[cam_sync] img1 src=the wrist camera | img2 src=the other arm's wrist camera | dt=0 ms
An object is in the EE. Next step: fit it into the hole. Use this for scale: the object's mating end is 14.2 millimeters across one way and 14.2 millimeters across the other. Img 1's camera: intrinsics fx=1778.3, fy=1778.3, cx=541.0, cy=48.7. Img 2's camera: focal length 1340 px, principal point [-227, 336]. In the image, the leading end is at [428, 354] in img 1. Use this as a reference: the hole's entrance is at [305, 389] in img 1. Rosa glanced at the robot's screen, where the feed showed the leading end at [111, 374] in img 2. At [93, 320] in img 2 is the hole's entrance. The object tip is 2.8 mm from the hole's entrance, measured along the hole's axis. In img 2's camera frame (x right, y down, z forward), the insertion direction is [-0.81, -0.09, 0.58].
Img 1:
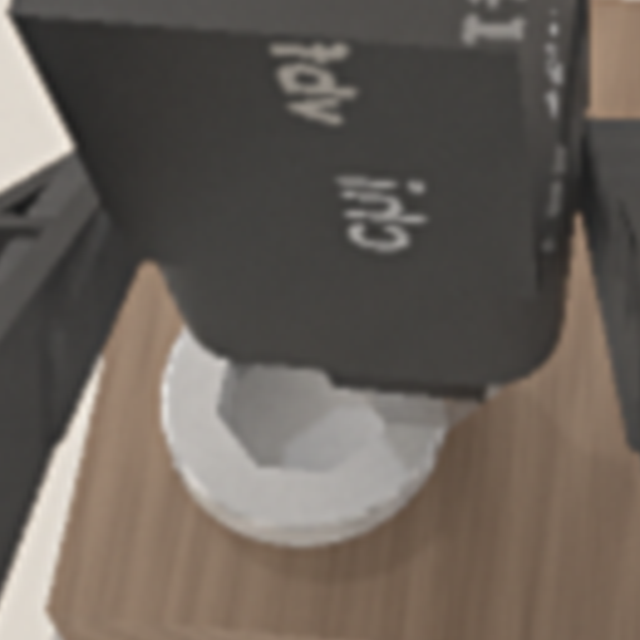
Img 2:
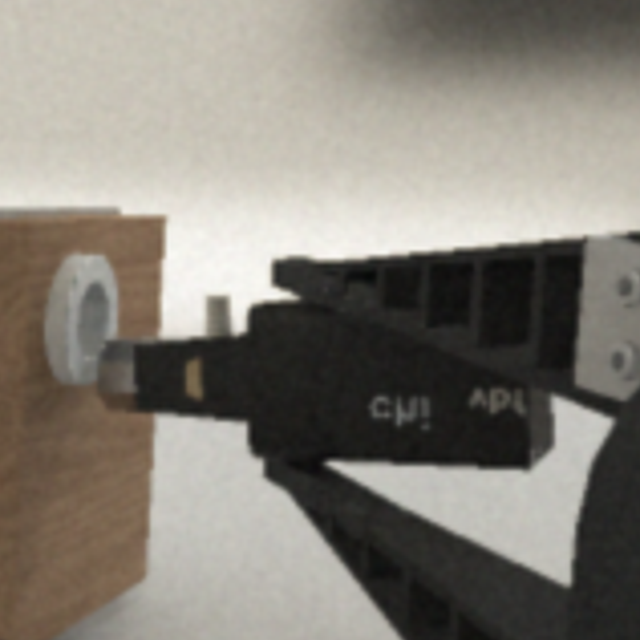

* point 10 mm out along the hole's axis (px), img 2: [142, 324]
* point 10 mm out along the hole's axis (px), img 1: [300, 344]
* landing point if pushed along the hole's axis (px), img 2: [97, 372]
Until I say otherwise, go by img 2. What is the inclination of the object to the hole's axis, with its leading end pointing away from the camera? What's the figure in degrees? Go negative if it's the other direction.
1
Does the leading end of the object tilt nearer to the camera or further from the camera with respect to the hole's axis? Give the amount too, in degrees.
1° further
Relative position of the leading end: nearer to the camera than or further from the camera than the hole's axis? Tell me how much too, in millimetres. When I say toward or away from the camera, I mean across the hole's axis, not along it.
5 mm further
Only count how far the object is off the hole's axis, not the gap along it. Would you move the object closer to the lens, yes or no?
Yes
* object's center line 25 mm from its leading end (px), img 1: [401, 224]
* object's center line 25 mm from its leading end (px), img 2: [238, 375]
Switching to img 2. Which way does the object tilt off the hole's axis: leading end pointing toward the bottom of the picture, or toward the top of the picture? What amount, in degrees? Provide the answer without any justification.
6° down
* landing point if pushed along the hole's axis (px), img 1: [428, 366]
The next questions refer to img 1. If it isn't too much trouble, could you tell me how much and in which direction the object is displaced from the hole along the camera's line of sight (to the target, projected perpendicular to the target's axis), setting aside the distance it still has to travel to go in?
2 mm away from the camera
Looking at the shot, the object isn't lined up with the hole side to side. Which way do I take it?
Left
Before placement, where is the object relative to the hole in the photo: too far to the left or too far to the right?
It's too far to the right.
